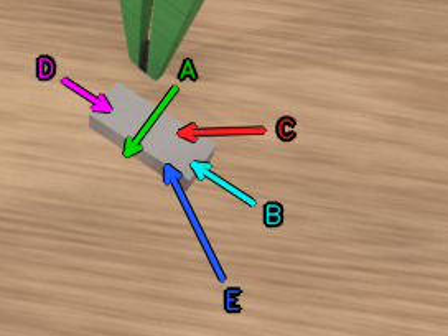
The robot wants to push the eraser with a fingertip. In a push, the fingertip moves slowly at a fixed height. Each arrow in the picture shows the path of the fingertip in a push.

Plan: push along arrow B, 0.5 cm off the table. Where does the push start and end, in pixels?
From (252, 202) to (194, 164)

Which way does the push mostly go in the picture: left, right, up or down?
left

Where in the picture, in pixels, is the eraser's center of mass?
(151, 135)

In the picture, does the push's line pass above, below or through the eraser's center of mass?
Through it

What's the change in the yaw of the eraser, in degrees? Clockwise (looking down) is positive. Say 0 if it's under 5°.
0
